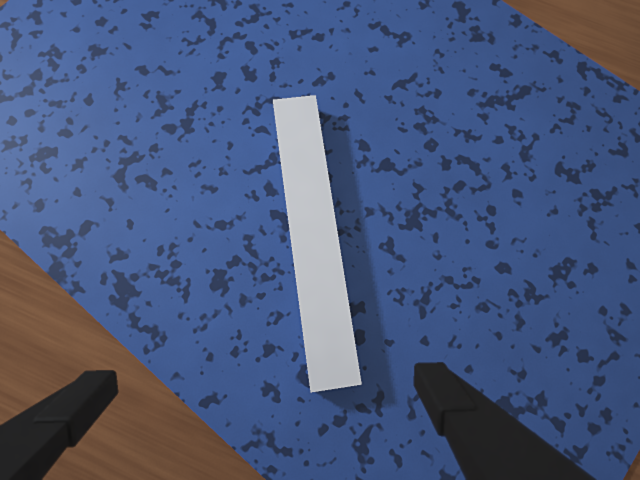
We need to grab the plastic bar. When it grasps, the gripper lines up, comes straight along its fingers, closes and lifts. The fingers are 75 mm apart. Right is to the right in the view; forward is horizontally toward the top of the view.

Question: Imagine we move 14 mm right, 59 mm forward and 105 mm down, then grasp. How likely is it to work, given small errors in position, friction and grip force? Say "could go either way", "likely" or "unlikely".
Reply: could go either way

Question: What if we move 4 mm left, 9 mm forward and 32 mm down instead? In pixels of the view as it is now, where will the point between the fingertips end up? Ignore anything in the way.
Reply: (266, 343)

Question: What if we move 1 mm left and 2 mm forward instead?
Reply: (263, 370)
